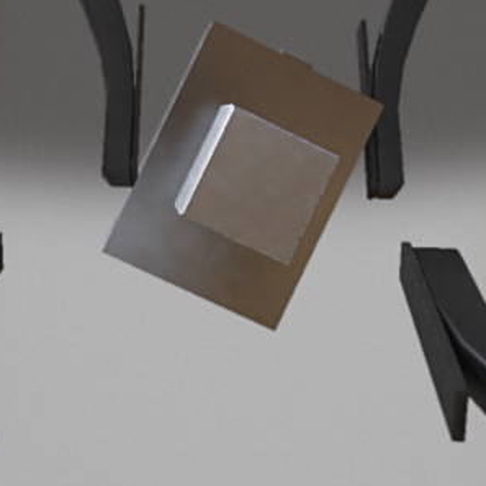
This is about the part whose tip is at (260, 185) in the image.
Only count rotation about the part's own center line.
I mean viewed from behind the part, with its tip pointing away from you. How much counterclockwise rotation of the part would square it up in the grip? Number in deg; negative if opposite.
-23
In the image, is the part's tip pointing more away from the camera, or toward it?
Toward
